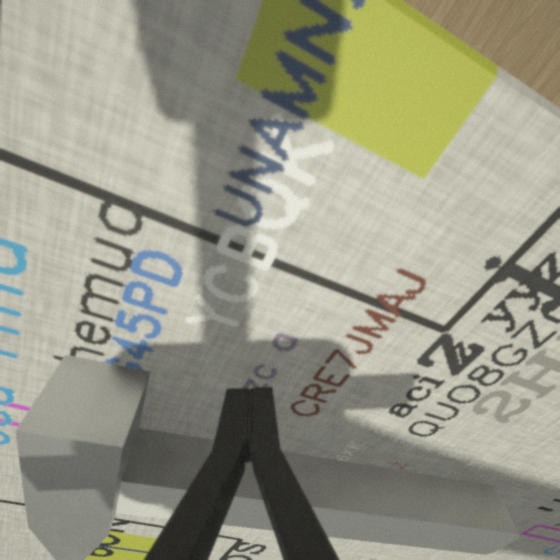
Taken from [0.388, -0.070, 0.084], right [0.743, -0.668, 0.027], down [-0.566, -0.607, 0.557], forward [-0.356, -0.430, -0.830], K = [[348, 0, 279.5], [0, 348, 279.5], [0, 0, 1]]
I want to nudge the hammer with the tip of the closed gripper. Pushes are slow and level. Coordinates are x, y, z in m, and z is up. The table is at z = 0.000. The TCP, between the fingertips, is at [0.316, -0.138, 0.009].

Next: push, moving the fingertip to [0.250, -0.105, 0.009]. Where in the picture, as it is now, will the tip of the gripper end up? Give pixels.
[56, 438]

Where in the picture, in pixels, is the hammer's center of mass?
[115, 472]

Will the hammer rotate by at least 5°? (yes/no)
yes
